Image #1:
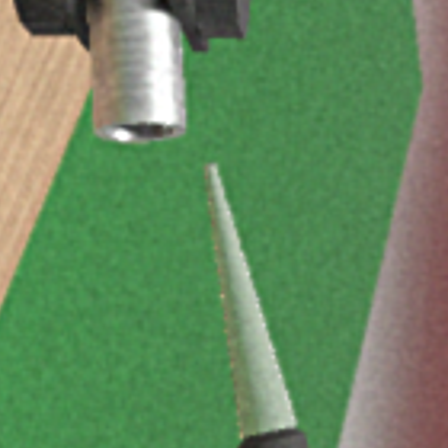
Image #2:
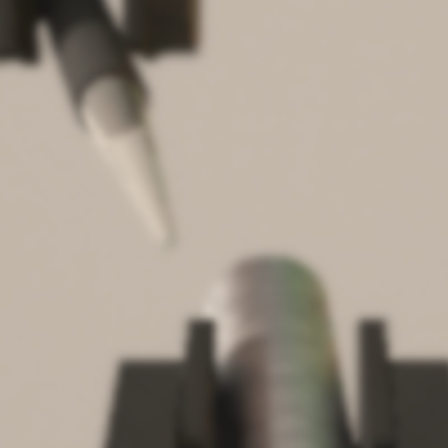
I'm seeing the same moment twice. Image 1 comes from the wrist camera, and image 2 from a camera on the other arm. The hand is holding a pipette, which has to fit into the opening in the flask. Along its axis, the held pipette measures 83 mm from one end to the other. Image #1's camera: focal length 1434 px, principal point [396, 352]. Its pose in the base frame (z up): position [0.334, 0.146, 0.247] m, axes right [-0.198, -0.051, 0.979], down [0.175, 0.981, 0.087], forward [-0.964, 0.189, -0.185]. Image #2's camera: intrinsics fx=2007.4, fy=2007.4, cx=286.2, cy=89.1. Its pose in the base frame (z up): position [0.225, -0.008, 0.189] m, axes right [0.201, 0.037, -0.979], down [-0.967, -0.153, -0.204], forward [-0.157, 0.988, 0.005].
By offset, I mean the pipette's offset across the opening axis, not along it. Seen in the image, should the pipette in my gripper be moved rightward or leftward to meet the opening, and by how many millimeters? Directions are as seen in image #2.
Rightward, 8 mm
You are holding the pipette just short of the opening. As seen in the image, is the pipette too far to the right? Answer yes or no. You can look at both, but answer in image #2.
No
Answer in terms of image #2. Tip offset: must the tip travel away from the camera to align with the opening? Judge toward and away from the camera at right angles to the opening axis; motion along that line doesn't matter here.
Yes
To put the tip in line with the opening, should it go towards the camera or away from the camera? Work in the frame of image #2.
Away
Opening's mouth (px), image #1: [140, 131]
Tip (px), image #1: [209, 166]
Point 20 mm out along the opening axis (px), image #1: [149, 309]
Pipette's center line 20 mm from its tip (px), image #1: [249, 344]
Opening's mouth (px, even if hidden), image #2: [267, 307]
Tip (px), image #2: [169, 243]
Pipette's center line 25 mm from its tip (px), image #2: [121, 125]
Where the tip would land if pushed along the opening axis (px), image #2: [171, 273]
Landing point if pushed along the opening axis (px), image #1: [206, 120]
